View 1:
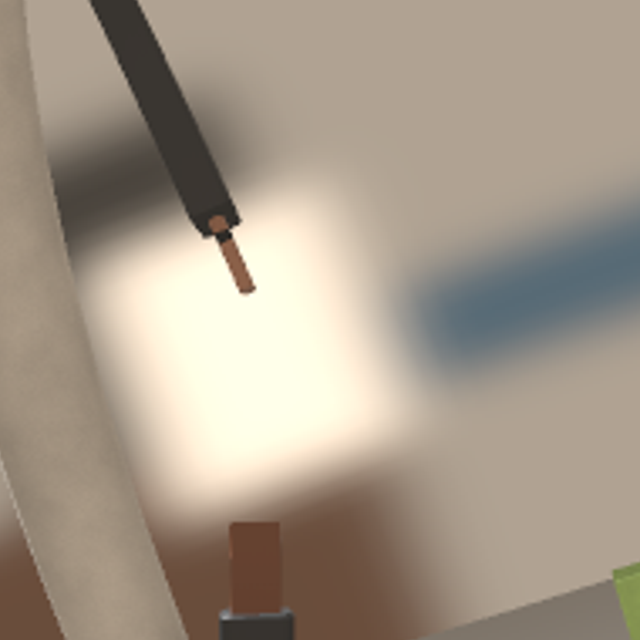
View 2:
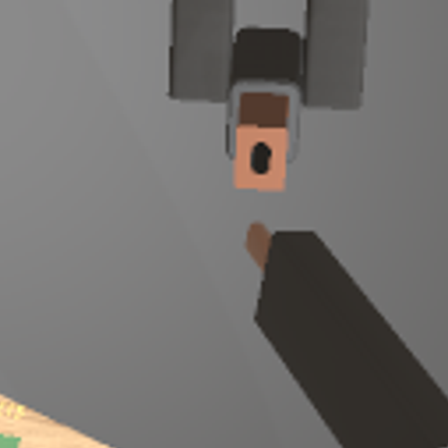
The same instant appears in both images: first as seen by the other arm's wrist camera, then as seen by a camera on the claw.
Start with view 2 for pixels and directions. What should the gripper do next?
Tilt the grasped piece's tail end 21° left, pivoting on its tip. Roll it 8° counterclockwise, as seen from its tail end. Move the grasped piece 3.1 mm away from the camera. Then guide it straight in.
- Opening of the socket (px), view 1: (254, 522)
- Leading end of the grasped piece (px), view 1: (247, 290)
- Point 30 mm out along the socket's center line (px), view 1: (247, 277)
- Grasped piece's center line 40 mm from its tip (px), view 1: (126, 25)
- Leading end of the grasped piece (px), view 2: (254, 237)
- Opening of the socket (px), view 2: (260, 158)
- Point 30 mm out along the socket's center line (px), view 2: (252, 275)
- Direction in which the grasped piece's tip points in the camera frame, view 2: [-0.32, -0.61, 0.73]
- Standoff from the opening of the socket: 27.5 mm
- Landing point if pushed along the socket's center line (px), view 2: (262, 132)
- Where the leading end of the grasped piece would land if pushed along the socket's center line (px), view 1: (254, 522)
